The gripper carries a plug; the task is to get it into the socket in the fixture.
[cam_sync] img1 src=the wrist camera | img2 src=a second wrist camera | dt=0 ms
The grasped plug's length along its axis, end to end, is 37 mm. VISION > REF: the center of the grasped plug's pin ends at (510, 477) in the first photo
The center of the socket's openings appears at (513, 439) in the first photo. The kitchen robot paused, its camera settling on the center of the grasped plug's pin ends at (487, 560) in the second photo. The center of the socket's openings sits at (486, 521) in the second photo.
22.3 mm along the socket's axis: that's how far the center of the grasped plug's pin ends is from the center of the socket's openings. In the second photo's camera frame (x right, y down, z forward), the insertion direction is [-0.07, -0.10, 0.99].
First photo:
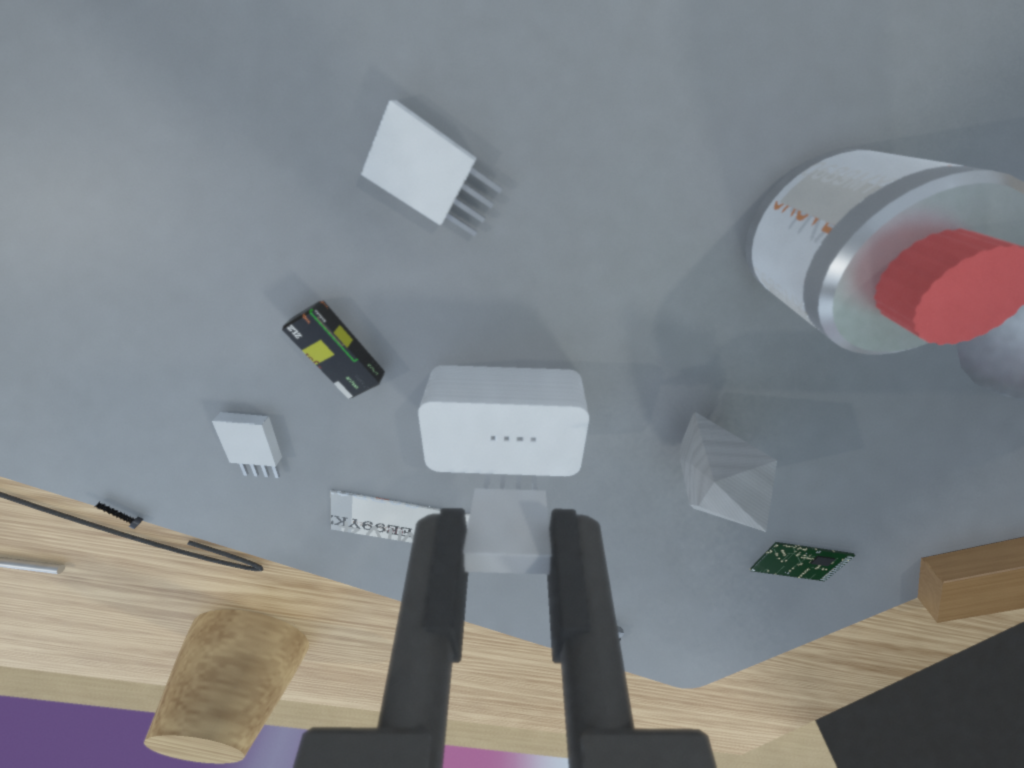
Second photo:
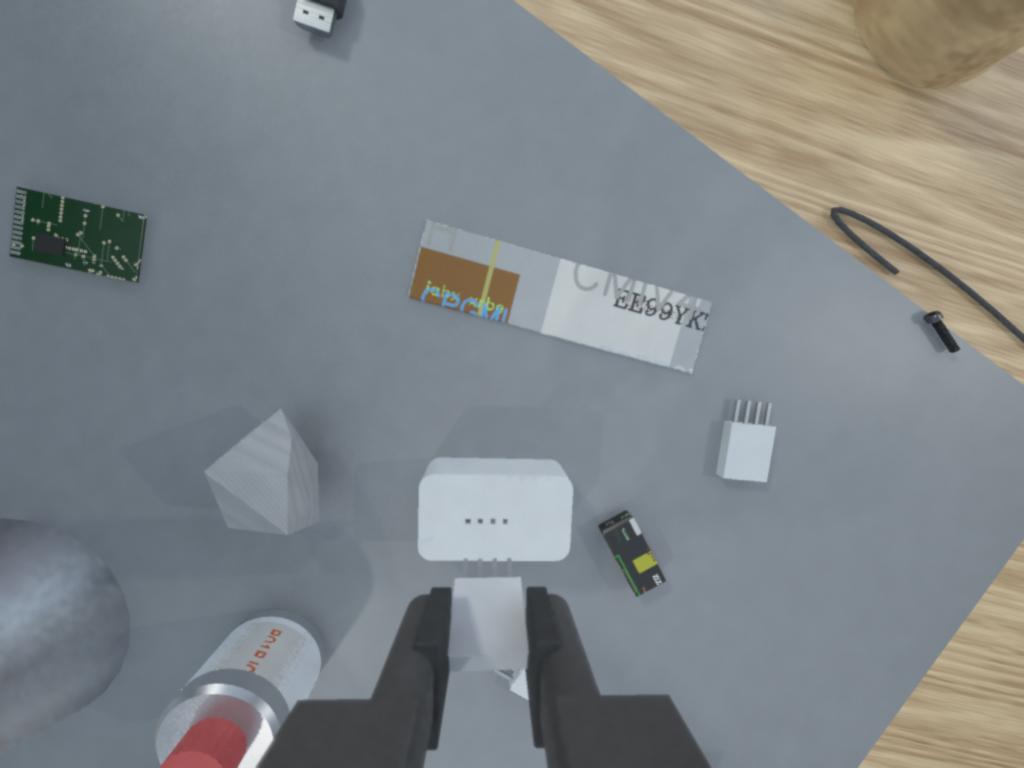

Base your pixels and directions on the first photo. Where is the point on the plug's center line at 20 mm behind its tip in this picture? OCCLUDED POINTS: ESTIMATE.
(509, 517)

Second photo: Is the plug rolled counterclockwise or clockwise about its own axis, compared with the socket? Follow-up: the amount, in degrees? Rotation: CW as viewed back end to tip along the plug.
0.8° counterclockwise

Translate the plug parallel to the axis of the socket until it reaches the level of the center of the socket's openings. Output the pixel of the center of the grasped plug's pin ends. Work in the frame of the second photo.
(487, 531)

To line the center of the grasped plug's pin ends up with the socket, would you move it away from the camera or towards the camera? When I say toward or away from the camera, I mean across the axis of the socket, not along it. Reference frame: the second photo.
towards

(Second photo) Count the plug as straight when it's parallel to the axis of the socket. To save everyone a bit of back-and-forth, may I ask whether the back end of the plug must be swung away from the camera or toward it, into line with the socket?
Toward

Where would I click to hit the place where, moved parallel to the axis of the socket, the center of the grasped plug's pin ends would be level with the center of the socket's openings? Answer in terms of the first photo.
(512, 431)

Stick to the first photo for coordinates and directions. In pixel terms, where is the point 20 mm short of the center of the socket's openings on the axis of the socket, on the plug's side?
(511, 479)

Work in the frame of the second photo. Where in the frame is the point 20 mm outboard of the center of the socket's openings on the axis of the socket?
(486, 546)

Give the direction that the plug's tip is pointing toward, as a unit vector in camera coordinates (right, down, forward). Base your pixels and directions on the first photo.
[0.02, -0.36, 0.93]
